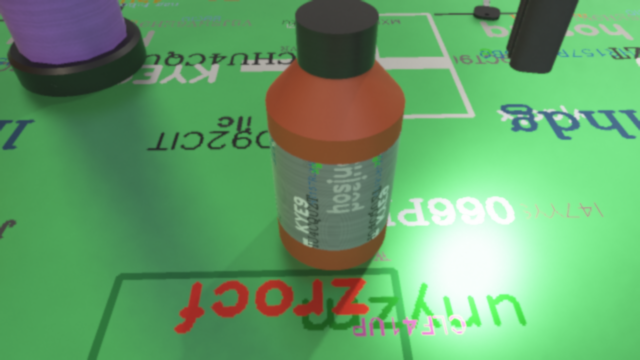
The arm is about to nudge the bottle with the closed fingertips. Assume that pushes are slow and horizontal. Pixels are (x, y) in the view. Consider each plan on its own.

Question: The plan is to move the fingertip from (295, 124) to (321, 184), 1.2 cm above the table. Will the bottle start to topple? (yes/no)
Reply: no

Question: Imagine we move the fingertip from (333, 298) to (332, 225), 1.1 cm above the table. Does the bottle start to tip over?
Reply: No.

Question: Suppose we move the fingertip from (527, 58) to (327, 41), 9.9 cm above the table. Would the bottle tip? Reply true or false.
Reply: true

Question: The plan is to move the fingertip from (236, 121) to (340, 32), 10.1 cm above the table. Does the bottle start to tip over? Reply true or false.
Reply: true
